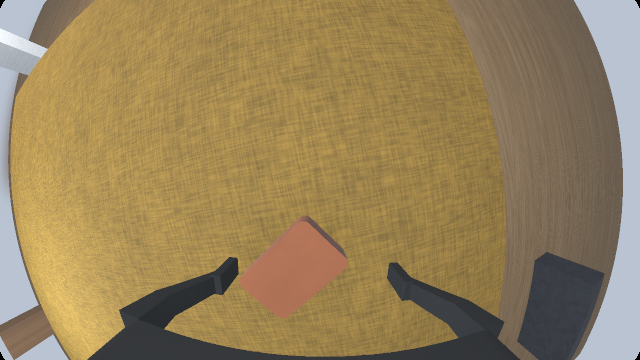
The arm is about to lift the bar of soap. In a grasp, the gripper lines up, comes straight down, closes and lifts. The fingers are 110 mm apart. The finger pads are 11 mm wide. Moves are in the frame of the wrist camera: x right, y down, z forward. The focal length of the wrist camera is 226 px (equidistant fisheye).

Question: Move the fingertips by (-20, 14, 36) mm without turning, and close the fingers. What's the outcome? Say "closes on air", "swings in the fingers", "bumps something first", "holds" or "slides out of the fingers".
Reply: holds
